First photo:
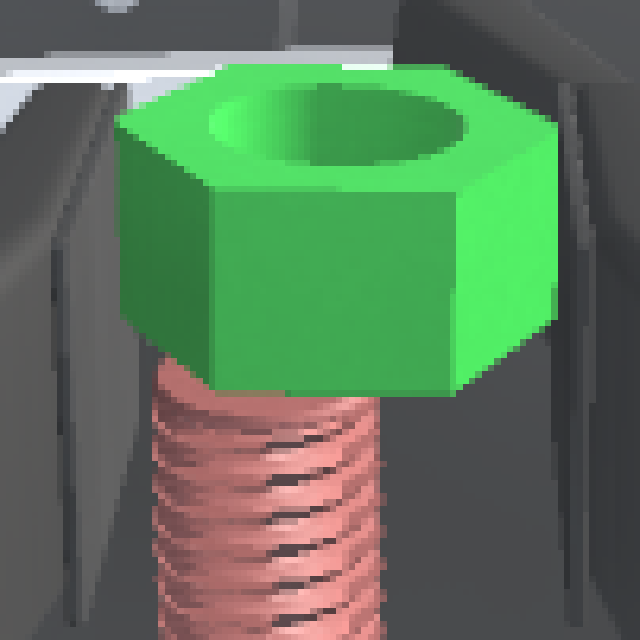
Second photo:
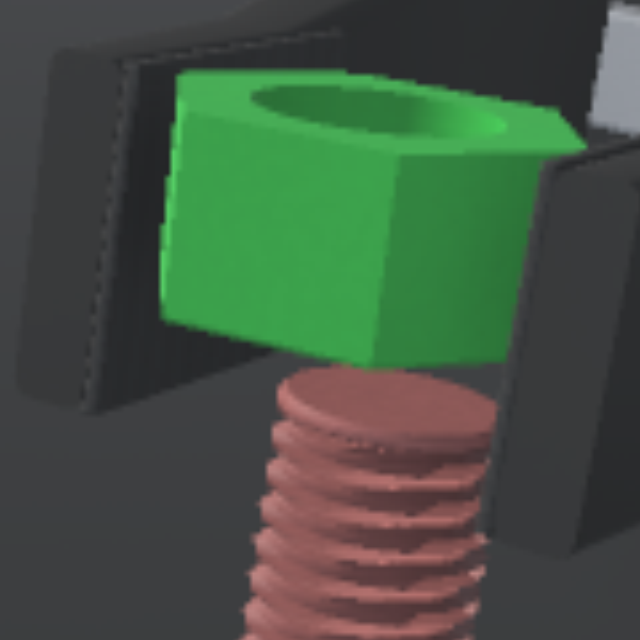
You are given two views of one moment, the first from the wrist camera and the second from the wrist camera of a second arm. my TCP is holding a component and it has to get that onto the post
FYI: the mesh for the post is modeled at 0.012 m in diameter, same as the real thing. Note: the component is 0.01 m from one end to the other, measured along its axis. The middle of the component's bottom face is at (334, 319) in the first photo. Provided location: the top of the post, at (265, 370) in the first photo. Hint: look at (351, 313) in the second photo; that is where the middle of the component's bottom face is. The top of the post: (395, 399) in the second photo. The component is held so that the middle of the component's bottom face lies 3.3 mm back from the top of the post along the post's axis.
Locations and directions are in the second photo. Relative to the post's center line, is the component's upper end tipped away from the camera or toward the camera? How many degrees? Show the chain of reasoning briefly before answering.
If it were straight, the component would be seen about 76° from end-on
It's seen about 76° from end-on
Its upper end leans 76 - 76 = 0°
Answer: 0°

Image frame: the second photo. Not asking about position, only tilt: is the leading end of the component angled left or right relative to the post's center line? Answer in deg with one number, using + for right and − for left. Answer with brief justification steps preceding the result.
Leading end at (351, 313)
10 mm back along its center line: (377, 114)
If it were straight, that would be at (383, 115)
The difference has a component of 5.7 px left
At about 20.57 px/mm, that's 5.7 / 20.57 = 0.3 mm
Its upper end leans asin(0.3 / 10) = 2° that way, so its leading end points right
Answer: 2

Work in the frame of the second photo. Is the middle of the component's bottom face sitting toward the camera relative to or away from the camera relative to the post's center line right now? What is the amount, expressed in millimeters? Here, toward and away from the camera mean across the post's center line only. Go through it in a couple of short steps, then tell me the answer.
The second photo: leading end at (351, 313), post at (395, 399)
The first photo: leading end at (334, 319), post at (265, 370)
Let g be the gap along the axis, d the offset away from the second photo's camera, and s the offset to the right in the second photo
s ≈ -2.8 mm
In the second photo it looks 3.9 mm out along the axis: 0.96 g + 0.27 d = 3.9
In the first photo it looks 2.5 mm out along the axis: 0.92 g - 0.37 d - 0.14 s = 2.5
Solving: g = 3.3 mm, d = 2.6 mm
Answer: Away, 2.6 mm
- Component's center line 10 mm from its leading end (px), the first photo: (337, 127)
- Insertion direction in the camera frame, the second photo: [-0.13, 0.93, 0.34]
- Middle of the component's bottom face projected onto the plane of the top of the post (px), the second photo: (341, 376)
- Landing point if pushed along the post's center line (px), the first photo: (335, 380)

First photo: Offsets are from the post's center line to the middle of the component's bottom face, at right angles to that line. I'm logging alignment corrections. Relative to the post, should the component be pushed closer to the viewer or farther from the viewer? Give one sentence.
It should be pushed farther from the viewer.

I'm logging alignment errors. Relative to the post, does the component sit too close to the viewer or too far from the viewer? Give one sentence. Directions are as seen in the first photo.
It sits too close to the viewer.

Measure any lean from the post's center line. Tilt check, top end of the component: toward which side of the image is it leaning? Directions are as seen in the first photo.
Right
